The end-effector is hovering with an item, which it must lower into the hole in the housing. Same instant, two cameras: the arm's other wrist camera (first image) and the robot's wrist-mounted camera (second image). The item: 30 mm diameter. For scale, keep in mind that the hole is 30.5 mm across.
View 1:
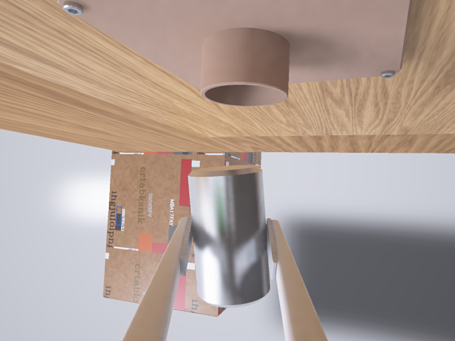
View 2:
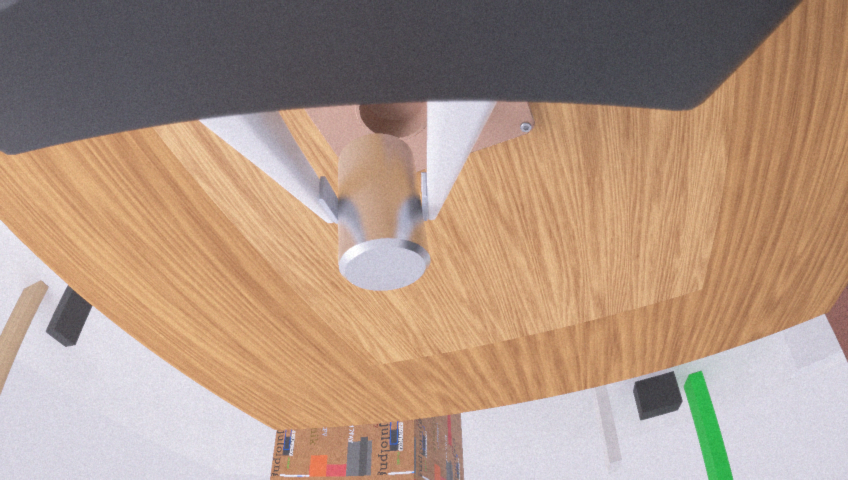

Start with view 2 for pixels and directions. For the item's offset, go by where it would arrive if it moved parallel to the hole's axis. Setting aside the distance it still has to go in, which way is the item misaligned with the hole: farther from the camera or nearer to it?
Farther
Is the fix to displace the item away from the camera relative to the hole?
No
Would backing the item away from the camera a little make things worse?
Yes
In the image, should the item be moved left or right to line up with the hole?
Right
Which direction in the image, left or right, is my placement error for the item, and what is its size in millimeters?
Left, 5.1 mm
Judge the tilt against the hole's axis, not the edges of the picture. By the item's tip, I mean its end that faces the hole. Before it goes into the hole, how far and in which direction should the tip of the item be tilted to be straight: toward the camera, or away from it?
6.4° away from the camera
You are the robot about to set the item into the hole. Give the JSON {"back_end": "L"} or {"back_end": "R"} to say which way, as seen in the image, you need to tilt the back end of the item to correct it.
{"back_end": "L"}
